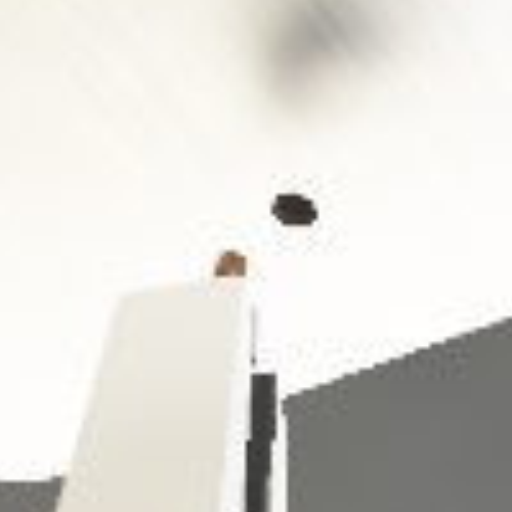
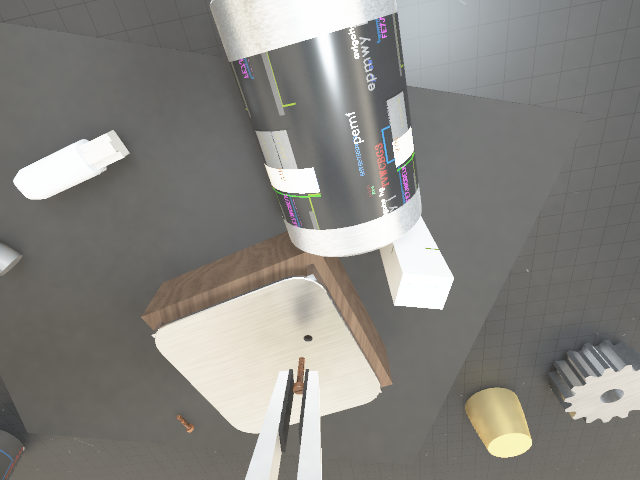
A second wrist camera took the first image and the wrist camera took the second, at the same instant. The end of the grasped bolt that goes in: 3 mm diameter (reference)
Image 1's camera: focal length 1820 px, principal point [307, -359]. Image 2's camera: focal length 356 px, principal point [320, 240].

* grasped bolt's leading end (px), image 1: [233, 262]
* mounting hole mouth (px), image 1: [294, 210]
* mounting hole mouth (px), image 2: [308, 338]
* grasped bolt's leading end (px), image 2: [302, 358]
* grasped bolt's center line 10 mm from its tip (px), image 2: [300, 376]
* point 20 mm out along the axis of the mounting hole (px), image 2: [306, 372]
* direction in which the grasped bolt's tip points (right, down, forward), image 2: [0.03, -0.51, 0.86]
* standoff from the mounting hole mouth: 10 mm
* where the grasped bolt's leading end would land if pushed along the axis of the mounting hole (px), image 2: [303, 343]
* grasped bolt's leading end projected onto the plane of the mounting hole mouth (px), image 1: [256, 189]

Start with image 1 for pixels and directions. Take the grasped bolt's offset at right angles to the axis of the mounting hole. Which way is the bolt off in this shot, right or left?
It's off to the left.

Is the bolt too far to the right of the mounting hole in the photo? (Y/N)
N

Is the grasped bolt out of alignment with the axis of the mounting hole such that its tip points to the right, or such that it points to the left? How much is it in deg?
Hard to tell from this view: somewhere between 22 degrees left and 29 degrees right. I'd look again from closer, or from another side.

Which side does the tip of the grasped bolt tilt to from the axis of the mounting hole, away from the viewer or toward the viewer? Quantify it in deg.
Can't tell exactly from this view: somewhere between 16 degrees toward and 35 degrees away. A closer look or another angle would help.

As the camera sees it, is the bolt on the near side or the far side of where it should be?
the near side
